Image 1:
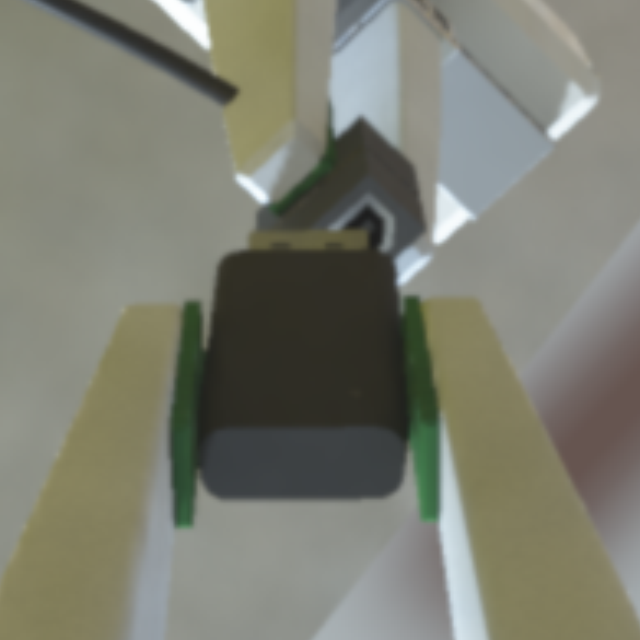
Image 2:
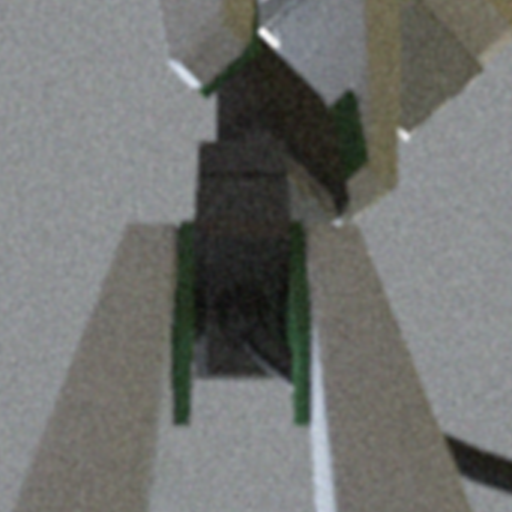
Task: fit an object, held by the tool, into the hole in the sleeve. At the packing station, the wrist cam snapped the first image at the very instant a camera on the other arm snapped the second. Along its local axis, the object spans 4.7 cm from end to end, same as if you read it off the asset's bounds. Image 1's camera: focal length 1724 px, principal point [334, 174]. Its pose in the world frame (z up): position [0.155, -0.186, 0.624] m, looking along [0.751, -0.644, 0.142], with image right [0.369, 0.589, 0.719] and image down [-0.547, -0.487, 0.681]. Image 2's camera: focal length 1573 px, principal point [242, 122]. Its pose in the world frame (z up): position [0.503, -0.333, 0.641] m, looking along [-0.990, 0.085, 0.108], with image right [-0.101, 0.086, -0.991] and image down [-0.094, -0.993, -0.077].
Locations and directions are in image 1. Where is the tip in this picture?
[308, 246]
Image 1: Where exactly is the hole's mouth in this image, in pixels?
[339, 255]
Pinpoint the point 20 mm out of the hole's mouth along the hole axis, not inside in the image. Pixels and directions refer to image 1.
[345, 327]
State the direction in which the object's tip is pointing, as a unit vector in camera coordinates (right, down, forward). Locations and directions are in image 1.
[0.00, -0.39, 0.92]
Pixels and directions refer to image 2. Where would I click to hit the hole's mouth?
[242, 214]
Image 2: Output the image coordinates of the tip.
[285, 195]
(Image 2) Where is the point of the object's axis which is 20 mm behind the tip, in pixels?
[280, 142]
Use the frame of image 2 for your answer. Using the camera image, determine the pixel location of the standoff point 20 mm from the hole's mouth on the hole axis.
[242, 152]
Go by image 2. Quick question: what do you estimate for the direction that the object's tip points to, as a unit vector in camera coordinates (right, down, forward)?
[0.01, 0.32, -0.95]
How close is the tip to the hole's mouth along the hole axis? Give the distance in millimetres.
6.1 mm
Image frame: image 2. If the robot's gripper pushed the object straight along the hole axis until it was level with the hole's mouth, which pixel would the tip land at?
[287, 215]
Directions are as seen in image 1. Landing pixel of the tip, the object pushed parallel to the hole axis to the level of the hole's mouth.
[307, 227]
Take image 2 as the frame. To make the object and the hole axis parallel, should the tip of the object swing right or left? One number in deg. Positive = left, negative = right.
1
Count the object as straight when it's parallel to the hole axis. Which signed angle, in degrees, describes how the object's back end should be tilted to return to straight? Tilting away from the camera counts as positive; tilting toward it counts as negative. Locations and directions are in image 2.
-3°
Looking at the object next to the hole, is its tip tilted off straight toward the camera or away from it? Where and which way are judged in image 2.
Its tip is tilted off toward the camera.
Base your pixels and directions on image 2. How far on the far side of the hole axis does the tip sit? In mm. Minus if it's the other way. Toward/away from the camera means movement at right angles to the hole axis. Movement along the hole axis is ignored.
0.3
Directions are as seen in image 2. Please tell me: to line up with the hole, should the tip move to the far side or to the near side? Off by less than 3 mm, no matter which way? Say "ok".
ok
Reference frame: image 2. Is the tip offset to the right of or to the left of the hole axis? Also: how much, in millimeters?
5.6 mm right
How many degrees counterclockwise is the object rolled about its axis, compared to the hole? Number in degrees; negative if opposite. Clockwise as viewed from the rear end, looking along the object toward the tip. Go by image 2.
-44
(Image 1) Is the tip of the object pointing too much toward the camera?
Yes
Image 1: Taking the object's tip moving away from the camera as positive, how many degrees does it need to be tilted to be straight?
2°
